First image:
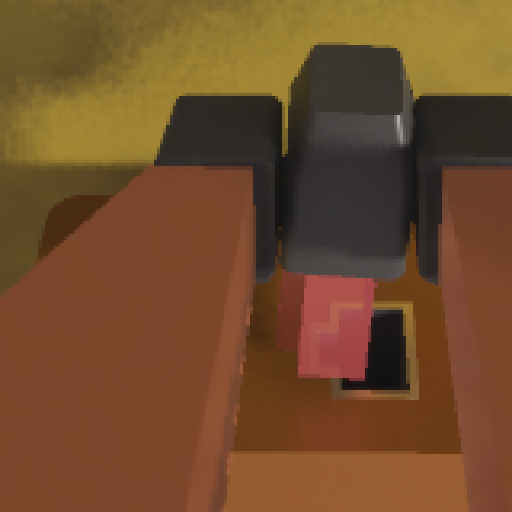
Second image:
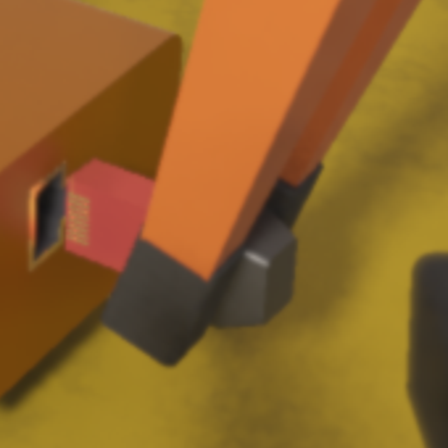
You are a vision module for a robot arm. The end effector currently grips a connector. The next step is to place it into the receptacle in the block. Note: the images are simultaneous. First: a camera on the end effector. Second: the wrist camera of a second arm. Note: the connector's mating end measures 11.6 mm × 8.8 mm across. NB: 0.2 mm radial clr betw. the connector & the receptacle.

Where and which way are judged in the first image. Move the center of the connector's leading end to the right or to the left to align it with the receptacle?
Right
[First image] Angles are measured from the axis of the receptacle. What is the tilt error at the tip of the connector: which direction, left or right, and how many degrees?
Left, 3°
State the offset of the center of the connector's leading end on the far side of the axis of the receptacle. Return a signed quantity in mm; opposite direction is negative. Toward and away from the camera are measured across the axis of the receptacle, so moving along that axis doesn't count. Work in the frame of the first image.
-1
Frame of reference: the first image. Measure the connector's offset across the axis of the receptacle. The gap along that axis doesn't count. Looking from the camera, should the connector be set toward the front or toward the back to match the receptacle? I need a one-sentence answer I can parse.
It should be set toward the back.
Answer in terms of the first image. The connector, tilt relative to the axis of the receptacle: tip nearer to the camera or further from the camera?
Further
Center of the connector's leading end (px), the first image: [331, 336]
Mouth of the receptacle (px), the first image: [373, 349]
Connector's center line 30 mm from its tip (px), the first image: [354, 101]
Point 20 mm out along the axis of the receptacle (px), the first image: [380, 197]
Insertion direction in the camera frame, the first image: [-0.01, 0.83, 0.55]
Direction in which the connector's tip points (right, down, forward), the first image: [-0.07, 0.81, 0.58]
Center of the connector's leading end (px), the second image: [78, 203]
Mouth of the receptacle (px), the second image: [47, 216]
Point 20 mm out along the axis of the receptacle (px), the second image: [171, 264]
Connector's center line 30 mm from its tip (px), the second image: [263, 275]
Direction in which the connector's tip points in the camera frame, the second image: [-0.82, -0.32, 0.47]
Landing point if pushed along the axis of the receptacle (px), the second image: [64, 198]
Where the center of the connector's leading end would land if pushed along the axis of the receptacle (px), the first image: [330, 353]
